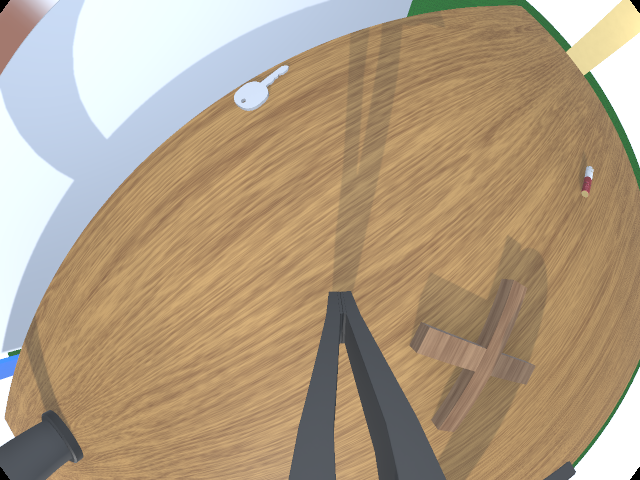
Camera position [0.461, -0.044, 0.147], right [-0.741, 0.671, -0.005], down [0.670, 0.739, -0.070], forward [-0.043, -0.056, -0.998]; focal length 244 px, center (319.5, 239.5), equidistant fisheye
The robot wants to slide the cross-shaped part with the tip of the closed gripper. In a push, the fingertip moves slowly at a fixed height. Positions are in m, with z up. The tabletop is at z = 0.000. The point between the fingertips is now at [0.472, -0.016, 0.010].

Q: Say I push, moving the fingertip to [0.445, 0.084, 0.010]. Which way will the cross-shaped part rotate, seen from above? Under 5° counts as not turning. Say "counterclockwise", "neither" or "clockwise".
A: counterclockwise

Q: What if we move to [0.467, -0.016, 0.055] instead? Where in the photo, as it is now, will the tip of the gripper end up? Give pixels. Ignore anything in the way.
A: [357, 321]

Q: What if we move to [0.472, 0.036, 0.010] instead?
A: [394, 363]
